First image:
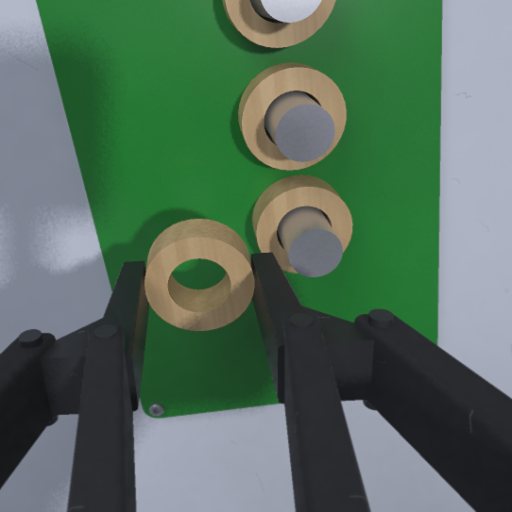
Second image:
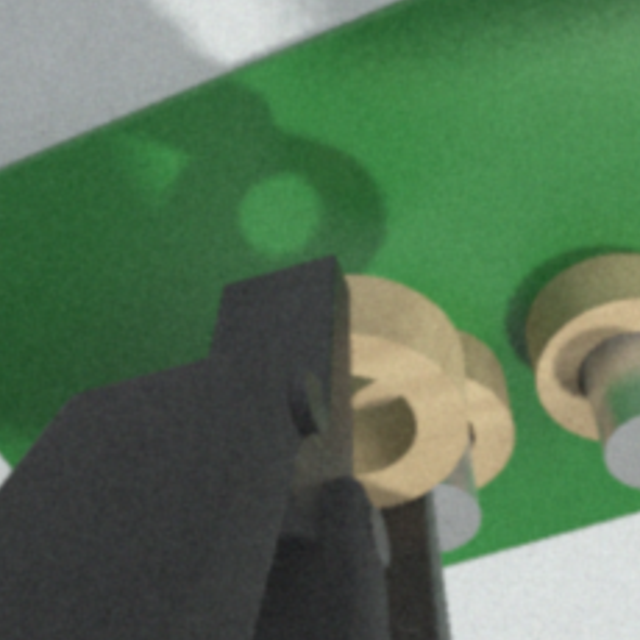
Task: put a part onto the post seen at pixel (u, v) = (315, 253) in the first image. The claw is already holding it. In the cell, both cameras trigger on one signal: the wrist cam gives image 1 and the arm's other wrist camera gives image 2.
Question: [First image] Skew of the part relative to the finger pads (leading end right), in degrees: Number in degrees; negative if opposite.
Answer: 1.2
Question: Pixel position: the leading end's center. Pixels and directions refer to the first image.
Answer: [198, 264]
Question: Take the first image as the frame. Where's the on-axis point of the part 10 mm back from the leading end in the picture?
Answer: [199, 284]
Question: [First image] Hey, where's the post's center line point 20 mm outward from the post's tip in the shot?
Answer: [334, 291]
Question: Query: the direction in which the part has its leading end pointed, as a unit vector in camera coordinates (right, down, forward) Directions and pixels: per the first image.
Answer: [0.04, -0.44, 0.90]
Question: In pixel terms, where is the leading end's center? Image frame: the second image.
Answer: [353, 361]
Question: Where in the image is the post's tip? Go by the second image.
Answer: [429, 518]
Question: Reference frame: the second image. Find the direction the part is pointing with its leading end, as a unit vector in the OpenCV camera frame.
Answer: [0.06, -0.46, 0.88]
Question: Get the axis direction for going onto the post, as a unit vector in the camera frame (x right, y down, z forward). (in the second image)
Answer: [0.02, -0.47, 0.88]
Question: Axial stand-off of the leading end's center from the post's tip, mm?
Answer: 0.7 mm
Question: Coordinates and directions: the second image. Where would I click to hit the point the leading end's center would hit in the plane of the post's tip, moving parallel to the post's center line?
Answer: [353, 358]
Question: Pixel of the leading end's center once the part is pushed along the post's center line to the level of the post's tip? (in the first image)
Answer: [198, 263]
